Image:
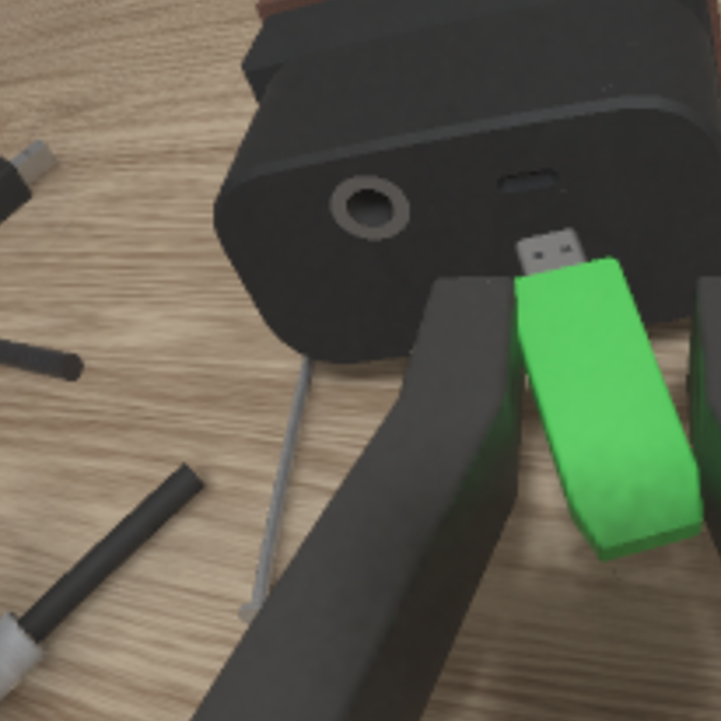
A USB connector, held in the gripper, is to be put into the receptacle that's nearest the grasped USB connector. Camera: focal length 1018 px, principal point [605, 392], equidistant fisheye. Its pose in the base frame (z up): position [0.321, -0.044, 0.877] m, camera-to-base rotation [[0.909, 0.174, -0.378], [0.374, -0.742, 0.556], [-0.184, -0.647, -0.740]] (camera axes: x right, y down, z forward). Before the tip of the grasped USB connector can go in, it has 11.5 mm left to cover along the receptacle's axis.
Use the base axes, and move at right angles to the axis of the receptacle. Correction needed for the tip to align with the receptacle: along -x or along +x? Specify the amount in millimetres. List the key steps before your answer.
Move right ≈ -3.0 mm, along [0.89, 0.36, -0.29]
Move to the far side ≈ -0.5 mm, along [-0.27, -0.11, -0.96]
x: -3.0 × 0.89 + -0.5 × -0.27 = -2.5 mm
Final answer: 2.5 mm -x
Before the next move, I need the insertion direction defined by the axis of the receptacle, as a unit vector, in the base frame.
[-0.38, 0.93, 0.00]
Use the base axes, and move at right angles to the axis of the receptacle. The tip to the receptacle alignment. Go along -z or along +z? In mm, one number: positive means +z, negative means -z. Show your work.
Move right ≈ -3.0 mm, along [0.89, 0.36, -0.29]
Move to the far side ≈ -0.5 mm, along [-0.27, -0.11, -0.96]
z: -3.0 × -0.29 + -0.5 × -0.96 = 1.3 mm
Final answer: 1.3
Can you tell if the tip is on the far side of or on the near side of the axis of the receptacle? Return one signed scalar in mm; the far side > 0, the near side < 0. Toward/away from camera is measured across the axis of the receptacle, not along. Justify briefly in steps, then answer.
Tip at [545, 239], receptacle at [527, 181]
Gap along the axis ≈ 11.5 mm
Pushed straight in, it lands at [549, 185]
Its miss has a component of 2.7 px to the far side
Scale that way ≈ 5.71 px/mm
Offset = 2.7 / 5.71 = 0.5 mm
Final answer: 0.5
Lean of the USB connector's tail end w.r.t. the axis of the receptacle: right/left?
right
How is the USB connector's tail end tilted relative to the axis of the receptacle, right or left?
right
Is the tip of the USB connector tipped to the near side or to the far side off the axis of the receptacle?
near side
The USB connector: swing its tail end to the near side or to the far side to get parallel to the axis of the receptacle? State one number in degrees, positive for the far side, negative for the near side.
-10
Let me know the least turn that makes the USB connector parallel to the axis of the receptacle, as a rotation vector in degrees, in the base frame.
[-13, -5, -15]
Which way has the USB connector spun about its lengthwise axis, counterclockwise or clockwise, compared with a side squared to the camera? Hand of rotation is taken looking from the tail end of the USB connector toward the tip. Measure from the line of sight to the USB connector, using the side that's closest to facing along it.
clockwise
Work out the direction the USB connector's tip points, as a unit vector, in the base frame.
[-0.59, 0.77, 0.24]
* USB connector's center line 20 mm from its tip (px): [589, 364]
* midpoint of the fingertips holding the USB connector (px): [605, 336]
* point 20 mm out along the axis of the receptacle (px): [518, 278]
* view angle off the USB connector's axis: 53°
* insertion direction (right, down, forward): [0.00, -0.75, 0.66]
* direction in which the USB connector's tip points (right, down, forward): [-0.29, -0.83, 0.47]
